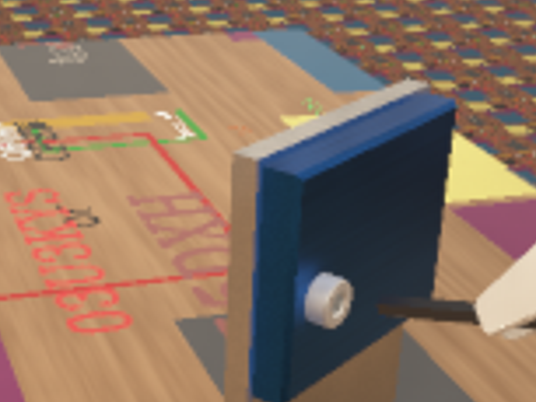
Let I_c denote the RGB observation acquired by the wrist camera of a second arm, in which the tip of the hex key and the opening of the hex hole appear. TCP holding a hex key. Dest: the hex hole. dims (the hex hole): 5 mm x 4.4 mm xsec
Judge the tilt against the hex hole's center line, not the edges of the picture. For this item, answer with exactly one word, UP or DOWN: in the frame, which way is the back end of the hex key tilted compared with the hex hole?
UP

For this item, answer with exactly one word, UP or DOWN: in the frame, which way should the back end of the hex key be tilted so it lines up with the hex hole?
DOWN

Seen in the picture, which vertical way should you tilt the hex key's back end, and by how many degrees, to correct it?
Down, 12°

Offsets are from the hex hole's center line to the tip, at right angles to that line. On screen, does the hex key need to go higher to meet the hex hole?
No

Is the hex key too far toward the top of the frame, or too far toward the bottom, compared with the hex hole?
Too far toward the top

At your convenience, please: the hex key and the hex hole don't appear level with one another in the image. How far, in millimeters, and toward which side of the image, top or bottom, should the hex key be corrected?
Toward the bottom, 2.5 mm
